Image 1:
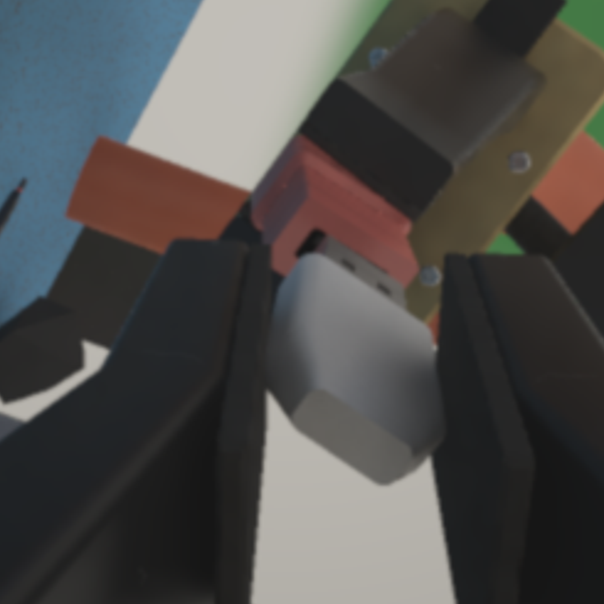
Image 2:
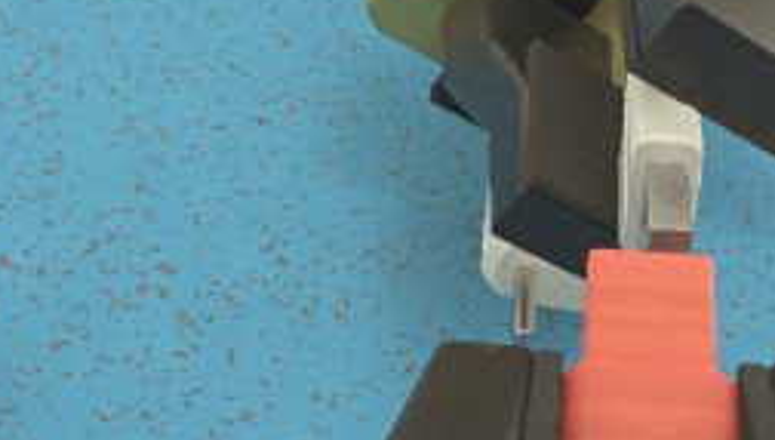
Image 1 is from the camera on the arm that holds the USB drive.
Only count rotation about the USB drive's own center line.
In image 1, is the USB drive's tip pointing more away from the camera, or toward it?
Away
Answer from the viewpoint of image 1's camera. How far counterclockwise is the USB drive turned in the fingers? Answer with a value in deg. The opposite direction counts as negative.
-32
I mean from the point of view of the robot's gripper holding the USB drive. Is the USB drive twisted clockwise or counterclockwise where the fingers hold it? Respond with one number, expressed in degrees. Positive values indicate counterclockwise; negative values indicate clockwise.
-32
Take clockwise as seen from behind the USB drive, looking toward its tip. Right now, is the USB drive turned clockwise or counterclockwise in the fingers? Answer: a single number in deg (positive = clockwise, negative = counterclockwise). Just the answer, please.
+32
